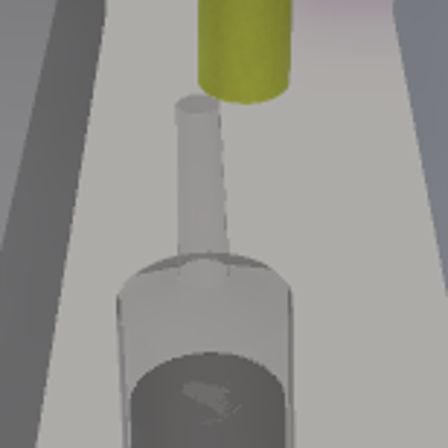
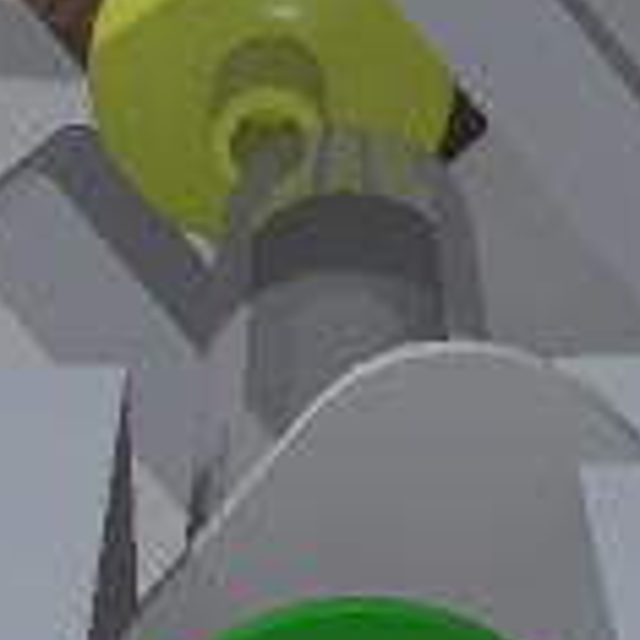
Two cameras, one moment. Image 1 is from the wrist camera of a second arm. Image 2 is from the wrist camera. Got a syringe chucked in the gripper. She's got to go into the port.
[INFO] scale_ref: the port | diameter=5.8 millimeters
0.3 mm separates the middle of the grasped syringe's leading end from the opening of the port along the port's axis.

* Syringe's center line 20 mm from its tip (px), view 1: [204, 289]
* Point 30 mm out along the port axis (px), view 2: [263, 263]
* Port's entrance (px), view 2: [268, 146]
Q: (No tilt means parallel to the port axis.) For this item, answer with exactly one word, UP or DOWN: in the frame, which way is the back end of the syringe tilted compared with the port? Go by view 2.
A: DOWN
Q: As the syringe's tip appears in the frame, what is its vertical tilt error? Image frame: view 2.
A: Tip tilted up
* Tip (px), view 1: [198, 103]
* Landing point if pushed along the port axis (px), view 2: [343, 147]
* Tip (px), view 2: [343, 148]
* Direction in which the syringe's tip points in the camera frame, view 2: [0.00, -0.37, 0.93]
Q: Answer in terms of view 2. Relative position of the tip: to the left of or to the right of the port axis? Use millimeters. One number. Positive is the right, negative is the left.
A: 6
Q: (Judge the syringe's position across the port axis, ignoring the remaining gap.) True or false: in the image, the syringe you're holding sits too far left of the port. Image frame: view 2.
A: False
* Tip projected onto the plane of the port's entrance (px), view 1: [198, 101]
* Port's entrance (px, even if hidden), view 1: [243, 83]
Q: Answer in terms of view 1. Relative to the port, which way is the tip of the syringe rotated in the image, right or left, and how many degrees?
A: Left, 3 degrees
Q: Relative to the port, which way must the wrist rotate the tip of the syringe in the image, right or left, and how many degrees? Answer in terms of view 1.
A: Right, 3 degrees
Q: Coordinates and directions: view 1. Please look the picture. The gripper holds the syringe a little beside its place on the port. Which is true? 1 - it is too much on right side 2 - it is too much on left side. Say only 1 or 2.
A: 2
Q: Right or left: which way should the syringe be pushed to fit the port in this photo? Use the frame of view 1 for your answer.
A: It should be pushed to the right.
